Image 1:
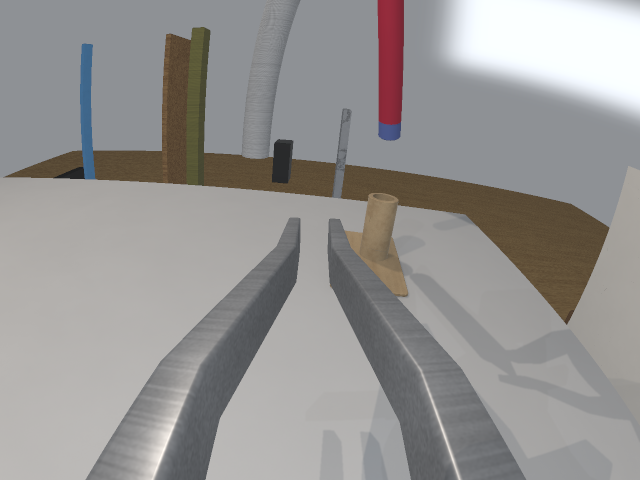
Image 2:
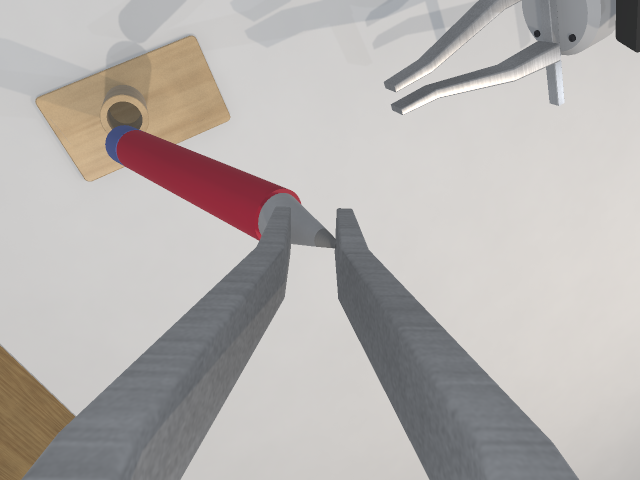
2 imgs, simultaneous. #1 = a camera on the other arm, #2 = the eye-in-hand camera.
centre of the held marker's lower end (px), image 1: [389, 136]
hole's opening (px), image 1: [383, 197]
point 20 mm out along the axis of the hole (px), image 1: [387, 174]
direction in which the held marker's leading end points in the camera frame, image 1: [0.08, 0.71, 0.70]
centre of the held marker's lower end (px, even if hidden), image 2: [124, 144]
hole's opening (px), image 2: [124, 118]
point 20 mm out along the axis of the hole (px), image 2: [124, 124]
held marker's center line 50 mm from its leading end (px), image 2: [172, 166]
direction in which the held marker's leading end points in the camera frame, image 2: [-0.67, -0.32, 0.67]
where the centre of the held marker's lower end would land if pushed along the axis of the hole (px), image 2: [125, 125]
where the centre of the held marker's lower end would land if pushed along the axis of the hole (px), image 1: [379, 196]

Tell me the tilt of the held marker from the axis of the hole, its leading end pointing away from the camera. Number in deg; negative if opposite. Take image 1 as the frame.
+21

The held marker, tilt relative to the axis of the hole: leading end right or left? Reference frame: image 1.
right

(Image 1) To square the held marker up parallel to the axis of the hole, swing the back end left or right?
right

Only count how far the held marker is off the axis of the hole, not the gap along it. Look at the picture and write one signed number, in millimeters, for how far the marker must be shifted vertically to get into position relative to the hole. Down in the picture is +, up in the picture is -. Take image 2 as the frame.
-3.7 mm

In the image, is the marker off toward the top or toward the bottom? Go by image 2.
Bottom
